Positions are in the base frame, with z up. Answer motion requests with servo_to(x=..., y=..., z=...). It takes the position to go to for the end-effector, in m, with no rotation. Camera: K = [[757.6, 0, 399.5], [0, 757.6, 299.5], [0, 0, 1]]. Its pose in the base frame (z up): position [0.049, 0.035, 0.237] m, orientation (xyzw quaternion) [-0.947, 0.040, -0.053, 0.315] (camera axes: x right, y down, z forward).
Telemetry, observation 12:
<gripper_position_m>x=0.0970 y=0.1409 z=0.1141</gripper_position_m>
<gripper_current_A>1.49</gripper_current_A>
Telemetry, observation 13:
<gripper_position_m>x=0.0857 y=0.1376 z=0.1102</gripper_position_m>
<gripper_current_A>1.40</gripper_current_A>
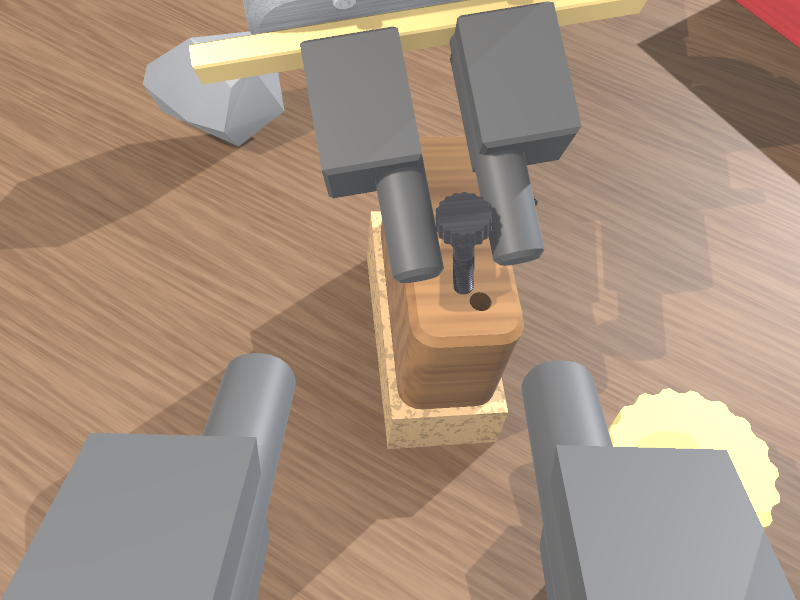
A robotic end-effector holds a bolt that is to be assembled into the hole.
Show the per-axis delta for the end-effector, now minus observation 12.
x=-0.0113 y=-0.0033 z=-0.0039

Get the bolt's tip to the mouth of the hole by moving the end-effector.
servo_to(x=0.0910, y=0.1379, z=0.1036)

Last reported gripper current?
1.40 A
